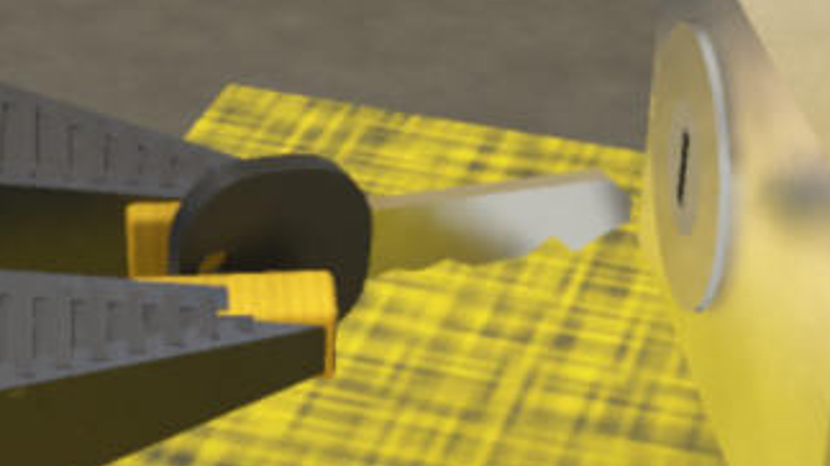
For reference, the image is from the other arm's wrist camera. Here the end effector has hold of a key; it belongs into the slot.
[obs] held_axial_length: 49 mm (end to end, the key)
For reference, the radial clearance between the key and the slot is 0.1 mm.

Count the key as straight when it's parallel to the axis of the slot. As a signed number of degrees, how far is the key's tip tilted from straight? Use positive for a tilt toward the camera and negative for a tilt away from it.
-17°
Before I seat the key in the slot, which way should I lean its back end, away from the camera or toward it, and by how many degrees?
Away from the camera, by 17 degrees.
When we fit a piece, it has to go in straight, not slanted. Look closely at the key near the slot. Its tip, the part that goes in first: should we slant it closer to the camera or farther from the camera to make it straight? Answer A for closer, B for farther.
A
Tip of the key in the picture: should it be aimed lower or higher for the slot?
lower
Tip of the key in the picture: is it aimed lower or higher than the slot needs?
higher
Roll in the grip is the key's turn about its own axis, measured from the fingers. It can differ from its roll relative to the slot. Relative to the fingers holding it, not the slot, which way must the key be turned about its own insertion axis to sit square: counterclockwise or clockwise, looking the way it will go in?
Clockwise
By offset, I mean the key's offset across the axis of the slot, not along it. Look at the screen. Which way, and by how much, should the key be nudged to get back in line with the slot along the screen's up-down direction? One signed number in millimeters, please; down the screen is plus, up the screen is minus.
-4 mm
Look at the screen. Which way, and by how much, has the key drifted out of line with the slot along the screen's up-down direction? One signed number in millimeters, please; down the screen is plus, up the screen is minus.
+4 mm
